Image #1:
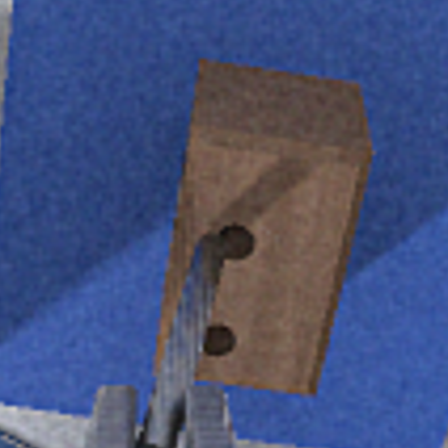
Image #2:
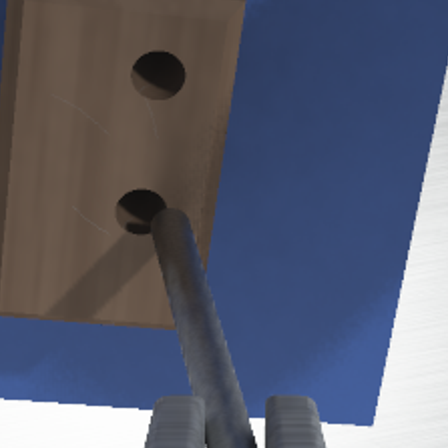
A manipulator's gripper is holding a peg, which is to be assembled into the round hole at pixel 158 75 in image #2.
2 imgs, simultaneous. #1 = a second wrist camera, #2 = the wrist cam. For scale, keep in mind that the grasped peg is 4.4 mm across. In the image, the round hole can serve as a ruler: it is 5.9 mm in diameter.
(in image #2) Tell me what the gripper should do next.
Tilt the peg's tail end 6.1° to the left, pivoting on its tip. Shift the peg 17.4 mm nearer to the camera. Then slide it straight in.
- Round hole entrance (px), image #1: (216, 340)
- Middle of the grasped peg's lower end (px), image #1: (212, 246)
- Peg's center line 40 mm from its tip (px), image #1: (165, 414)
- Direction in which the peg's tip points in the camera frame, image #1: [0.17, -0.45, 0.88]
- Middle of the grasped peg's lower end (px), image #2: (170, 225)
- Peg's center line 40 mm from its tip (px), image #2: (228, 435)
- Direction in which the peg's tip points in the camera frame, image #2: [-0.17, -0.44, 0.88]
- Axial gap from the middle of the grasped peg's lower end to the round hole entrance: 2.3 mm
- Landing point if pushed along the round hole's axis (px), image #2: (169, 215)
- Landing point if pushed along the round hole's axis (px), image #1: (212, 238)

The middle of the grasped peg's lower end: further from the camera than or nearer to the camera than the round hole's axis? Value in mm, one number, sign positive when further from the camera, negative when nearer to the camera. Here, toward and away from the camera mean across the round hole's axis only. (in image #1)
-17.3

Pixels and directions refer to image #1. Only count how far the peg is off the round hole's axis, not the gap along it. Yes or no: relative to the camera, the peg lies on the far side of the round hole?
No
